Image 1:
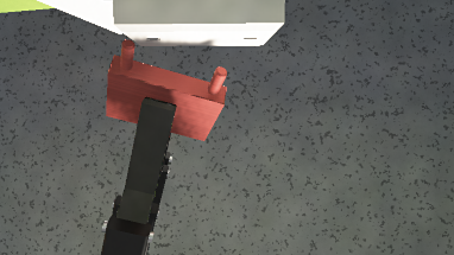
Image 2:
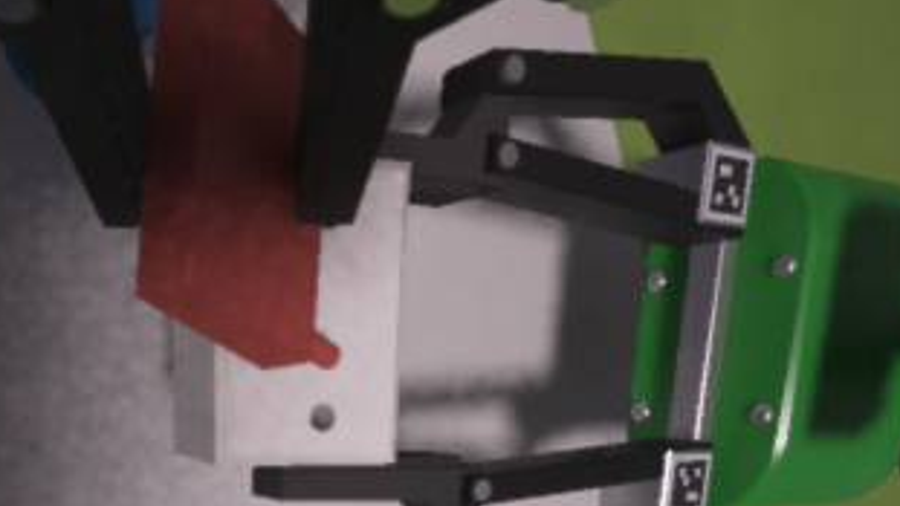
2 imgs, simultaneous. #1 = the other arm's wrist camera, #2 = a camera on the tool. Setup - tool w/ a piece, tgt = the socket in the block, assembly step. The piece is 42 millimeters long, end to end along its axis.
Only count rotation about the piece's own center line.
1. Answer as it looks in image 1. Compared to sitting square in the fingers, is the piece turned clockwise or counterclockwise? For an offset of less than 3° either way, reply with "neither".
Counterclockwise

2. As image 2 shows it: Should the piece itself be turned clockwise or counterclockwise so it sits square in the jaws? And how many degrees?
5° counterclockwise
